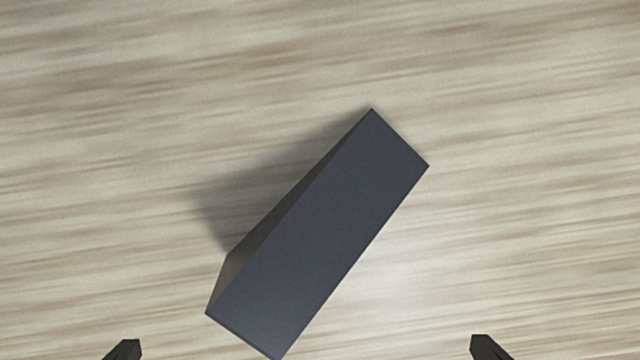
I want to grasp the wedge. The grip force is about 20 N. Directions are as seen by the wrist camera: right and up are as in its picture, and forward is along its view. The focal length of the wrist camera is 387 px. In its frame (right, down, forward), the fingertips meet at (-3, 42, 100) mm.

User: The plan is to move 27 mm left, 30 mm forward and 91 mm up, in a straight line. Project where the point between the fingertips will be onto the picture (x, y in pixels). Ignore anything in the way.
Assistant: (230, 34)

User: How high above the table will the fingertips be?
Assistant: 38 mm

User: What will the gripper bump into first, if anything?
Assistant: Nothing
